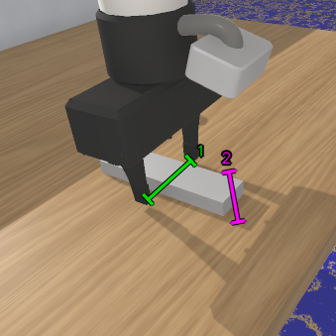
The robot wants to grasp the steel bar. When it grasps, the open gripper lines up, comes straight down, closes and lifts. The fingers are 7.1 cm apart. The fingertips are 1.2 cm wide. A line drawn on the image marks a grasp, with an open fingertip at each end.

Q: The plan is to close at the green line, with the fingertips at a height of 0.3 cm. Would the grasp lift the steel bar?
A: Yes.
